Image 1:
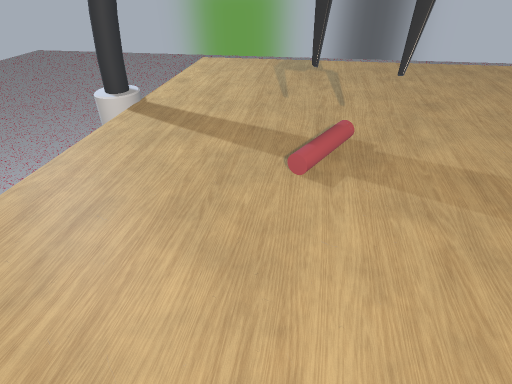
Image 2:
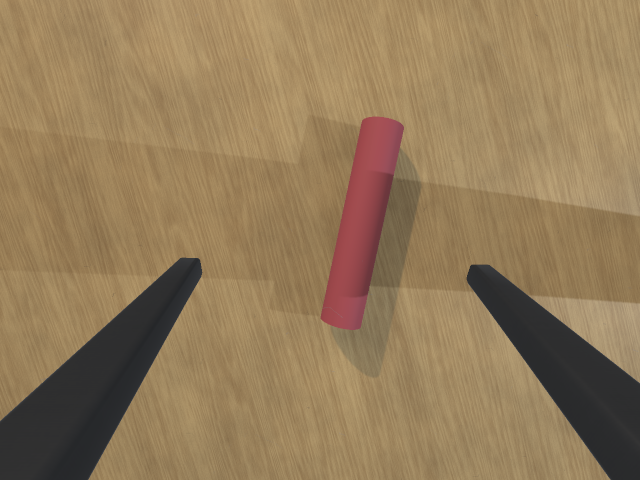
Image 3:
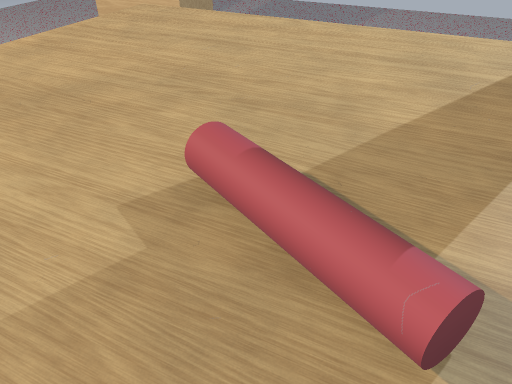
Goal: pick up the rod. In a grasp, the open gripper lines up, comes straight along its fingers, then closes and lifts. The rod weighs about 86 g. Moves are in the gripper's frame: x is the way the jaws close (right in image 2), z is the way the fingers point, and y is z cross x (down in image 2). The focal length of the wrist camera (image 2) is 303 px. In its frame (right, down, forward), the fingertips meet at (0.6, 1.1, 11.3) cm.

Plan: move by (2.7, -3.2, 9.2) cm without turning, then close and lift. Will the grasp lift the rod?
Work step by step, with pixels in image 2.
Open fingertips: (291, 136) and (458, 142)
Their height above the table: 4.5 cm
Way in: clear.
Between the pads: nothing. They close 1.5 cm short of it.
Answer: No.

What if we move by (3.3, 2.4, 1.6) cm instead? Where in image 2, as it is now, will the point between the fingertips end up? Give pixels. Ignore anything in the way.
(402, 295)

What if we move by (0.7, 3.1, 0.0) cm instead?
(347, 330)
